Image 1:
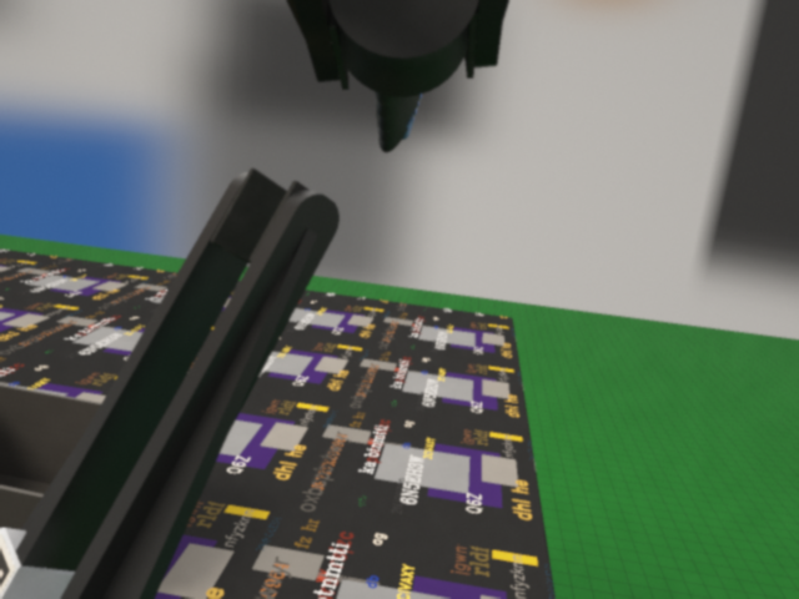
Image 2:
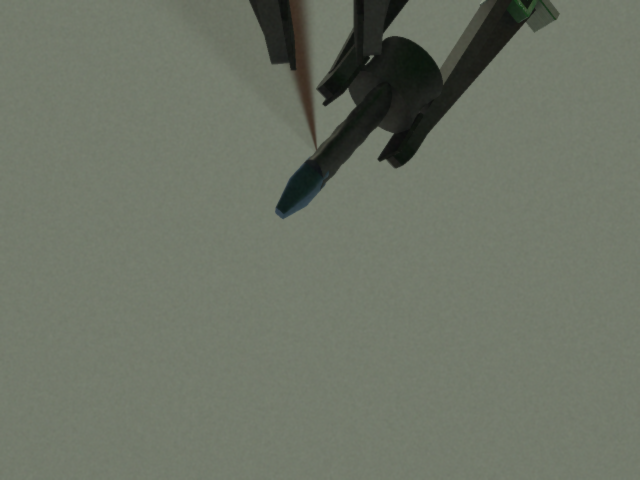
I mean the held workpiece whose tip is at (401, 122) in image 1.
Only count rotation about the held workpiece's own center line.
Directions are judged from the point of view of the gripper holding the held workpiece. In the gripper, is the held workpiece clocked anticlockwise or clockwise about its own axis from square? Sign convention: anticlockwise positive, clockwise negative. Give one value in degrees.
-21
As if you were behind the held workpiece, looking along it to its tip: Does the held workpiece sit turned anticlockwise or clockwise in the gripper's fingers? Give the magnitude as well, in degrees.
Clockwise, 21°
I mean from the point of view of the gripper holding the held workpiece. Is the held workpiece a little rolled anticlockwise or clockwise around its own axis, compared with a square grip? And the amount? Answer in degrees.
Clockwise, 21°
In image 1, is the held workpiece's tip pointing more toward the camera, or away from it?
Away
